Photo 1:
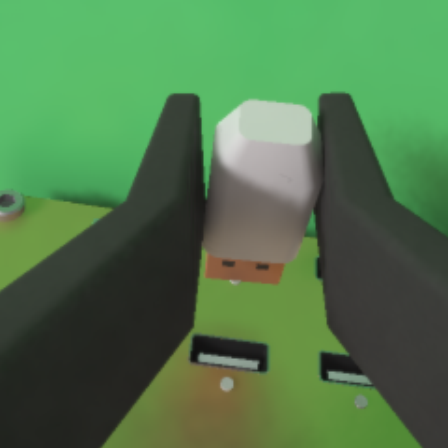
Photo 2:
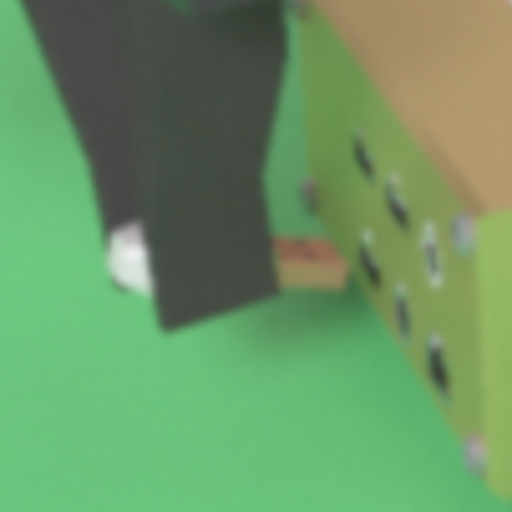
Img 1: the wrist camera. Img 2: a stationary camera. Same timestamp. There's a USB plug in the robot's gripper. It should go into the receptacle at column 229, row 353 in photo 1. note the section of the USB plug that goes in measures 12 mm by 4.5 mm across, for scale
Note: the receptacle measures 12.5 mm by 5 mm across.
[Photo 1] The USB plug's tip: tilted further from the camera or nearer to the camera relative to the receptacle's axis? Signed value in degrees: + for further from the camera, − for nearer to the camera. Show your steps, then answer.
If it were straight, the USB plug would be seen about 39° from end-on
It's seen about 27° from end-on
Its rear end leans 39 - 27 = 12° nearer to the camera, so its tip points further from the camera
So: 12
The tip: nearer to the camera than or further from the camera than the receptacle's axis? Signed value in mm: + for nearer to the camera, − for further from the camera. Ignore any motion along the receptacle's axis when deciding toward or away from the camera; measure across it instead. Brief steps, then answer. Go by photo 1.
Photo 1: tip at (242, 269), receptacle at (229, 353)
Photo 2: tip at (335, 263), receptacle at (397, 207)
Let g be the gap along the axis, d the offset away from photo 1's camera, and s the offset to the right in photo 1
s ≈ -1.1 mm
In photo 1 it looks 12.7 mm out along the axis: 0.54 g + 0.84 d + 0.01 s = 12.7
In photo 2 it looks 11.5 mm out along the axis: 0.97 g + 0.12 d + 0.19 s = 11.5
Solving: g = 11.1 mm, d = 8.0 mm
So: -8.0
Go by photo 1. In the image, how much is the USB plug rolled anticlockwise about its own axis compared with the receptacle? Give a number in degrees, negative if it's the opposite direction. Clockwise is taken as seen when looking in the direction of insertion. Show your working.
Across its tip, its midline runs from (205, 265) to (278, 272)
Matched to the receptacle, that would run from (205, 264) to (278, 273)
So it's rolled about 2° anticlockwise
So: 2
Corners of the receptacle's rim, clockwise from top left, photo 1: (193, 334), (268, 344), (267, 373), (189, 362)
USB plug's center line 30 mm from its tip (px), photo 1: (267, 159)
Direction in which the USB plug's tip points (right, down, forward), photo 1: [-0.12, 0.68, 0.73]
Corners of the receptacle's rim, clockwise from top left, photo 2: (386, 179), (406, 208), (408, 236), (387, 207)
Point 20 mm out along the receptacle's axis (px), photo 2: (280, 226)
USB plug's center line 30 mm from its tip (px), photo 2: (162, 258)
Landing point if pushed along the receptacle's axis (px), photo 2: (399, 252)
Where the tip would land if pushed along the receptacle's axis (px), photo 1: (232, 310)
